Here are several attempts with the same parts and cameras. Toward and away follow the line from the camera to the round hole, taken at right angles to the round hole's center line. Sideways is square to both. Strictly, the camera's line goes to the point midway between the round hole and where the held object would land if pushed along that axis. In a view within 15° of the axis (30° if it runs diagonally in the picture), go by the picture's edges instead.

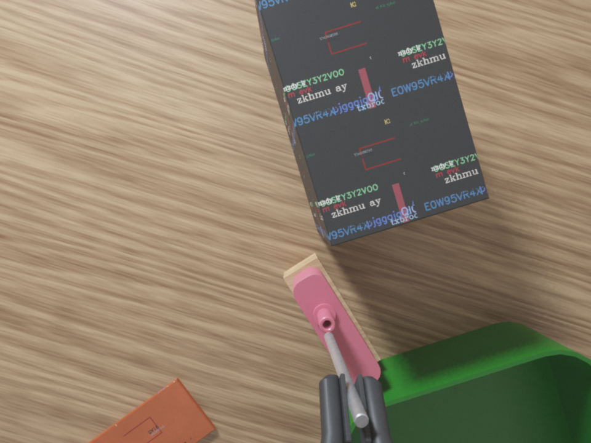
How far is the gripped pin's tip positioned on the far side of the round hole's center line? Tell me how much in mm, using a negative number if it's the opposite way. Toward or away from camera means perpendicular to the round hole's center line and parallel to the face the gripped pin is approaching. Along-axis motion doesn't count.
-1
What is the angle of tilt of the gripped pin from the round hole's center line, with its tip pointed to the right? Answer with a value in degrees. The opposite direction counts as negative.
-2
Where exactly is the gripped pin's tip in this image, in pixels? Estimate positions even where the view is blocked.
(328, 336)
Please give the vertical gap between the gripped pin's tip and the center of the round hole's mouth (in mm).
18 mm

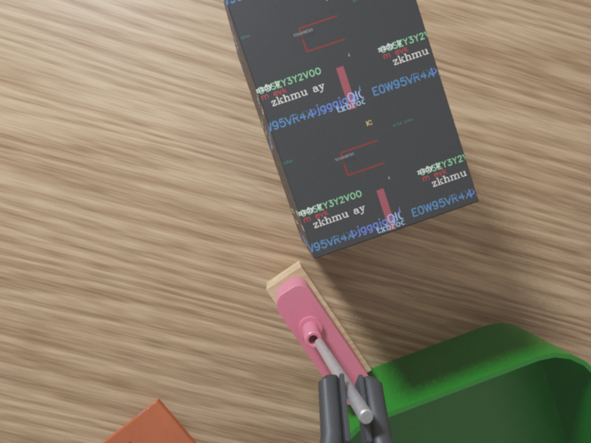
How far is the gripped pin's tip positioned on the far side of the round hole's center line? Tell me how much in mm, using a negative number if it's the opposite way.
-1
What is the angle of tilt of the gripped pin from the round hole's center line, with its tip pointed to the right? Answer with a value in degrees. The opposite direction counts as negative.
-6
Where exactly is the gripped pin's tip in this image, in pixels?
(319, 343)
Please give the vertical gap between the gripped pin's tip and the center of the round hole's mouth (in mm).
7 mm

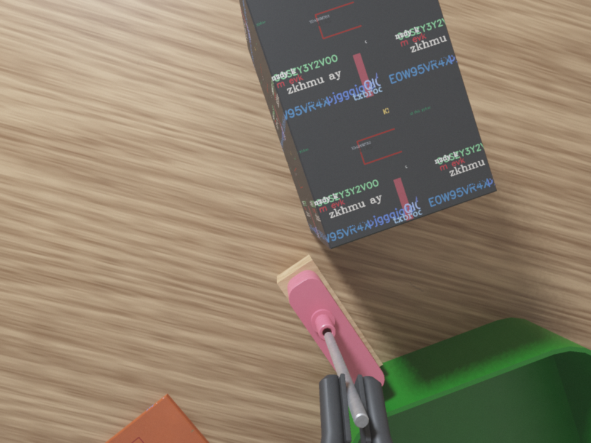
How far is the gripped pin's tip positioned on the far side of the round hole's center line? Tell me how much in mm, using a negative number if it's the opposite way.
0
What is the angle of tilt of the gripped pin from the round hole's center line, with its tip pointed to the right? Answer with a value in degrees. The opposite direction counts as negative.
0
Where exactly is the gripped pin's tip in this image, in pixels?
(328, 336)
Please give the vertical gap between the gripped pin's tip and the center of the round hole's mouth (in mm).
4 mm

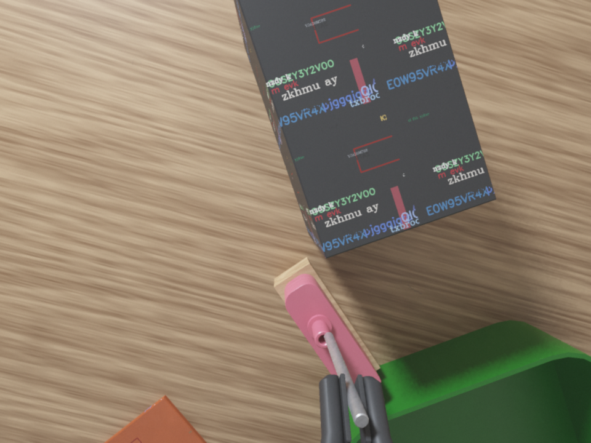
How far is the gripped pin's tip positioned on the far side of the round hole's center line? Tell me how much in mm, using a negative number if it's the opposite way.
-2
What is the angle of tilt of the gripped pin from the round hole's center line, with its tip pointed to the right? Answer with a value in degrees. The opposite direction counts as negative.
-1
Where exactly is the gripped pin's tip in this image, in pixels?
(328, 336)
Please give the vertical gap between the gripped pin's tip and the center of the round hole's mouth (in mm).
3 mm

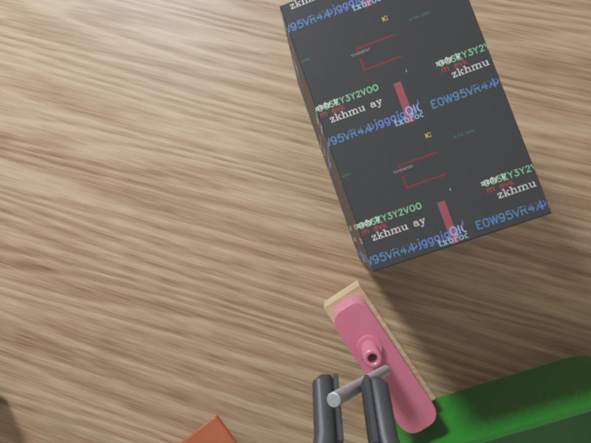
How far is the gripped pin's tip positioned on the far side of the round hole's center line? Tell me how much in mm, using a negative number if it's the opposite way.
+4
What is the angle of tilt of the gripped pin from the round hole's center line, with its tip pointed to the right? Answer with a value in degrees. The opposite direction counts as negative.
+15
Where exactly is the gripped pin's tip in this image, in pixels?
(386, 370)
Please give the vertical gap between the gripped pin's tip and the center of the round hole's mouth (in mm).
7 mm
